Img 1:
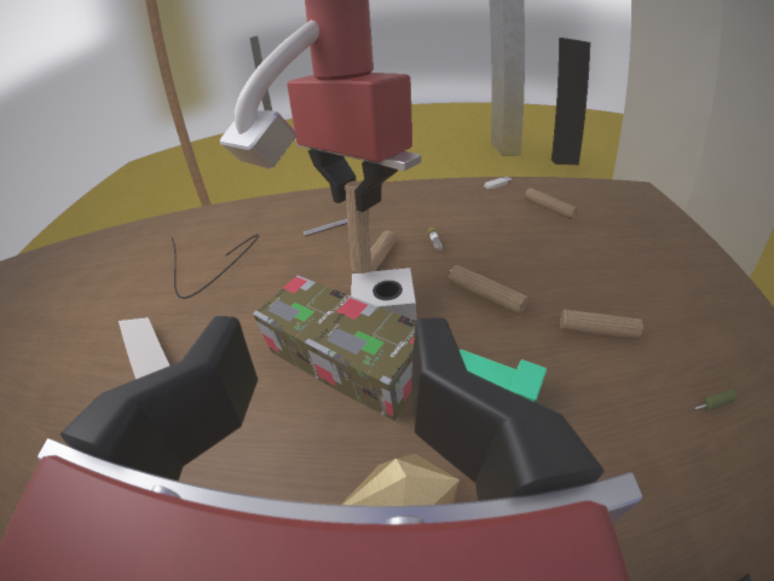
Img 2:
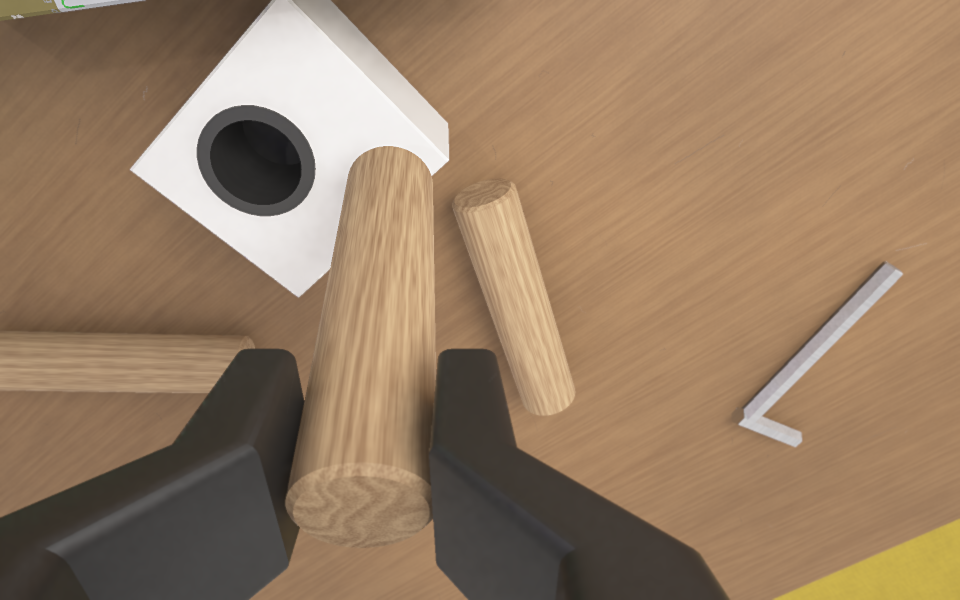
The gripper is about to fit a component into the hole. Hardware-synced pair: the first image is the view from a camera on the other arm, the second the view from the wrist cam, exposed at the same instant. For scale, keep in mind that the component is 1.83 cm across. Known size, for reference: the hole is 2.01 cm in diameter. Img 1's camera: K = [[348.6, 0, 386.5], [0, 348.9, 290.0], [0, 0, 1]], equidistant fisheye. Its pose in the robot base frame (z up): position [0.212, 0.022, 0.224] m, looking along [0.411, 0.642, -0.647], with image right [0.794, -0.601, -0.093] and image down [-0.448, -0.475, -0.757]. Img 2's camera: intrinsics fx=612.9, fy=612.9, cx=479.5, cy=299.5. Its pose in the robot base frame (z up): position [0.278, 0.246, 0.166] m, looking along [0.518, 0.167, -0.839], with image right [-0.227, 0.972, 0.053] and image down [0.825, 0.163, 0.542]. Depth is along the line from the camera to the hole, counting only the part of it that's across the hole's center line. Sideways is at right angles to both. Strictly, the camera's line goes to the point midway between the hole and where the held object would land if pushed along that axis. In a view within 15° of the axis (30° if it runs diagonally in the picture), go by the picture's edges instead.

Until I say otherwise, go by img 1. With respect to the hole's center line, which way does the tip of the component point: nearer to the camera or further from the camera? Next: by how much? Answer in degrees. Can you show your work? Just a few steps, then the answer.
Tip at (361,268)
50 mm back along its center line: (358,217)
If it were straight, that would be at (353,220)
The difference has a component of 3.0 px further from the camera
At about 0.57 px/mm, that's 3.0 / 0.57 = 5.3 mm
Its tail end leans asin(5.3 / 50) = 6° that way, so its tip points nearer to the camera
So: 6° nearer
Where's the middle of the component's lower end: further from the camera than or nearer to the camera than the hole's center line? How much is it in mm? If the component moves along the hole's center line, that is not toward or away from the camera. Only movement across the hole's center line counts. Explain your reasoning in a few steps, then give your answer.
Img 1: tip at (361,268), hole at (387,289)
Img 2: tip at (390,182), hole at (256,164)
Let g be the gap along the axis, d the offset away from img 1's camera, and s the offset to the right in img 1
s ≈ -20.0 mm
In img 1 it looks 21.1 mm out along the axis: 0.76 g + 0.64 d + 0.03 s = 21.1
In img 2 it looks 24.1 mm across the axis (right is positive): 1.0 d - 0.04 s = 24.1
Solving: g = 8.9 mm, d = 23.3 mm
So: 23.3 mm further
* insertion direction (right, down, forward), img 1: [0.09, 0.76, 0.65]
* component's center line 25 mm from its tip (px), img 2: (384,250)
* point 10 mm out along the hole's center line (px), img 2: (244,181)
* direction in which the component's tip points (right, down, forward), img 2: [-0.07, -0.65, 0.76]
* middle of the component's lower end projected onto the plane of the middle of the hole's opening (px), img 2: (393,168)
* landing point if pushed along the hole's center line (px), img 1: (362,276)
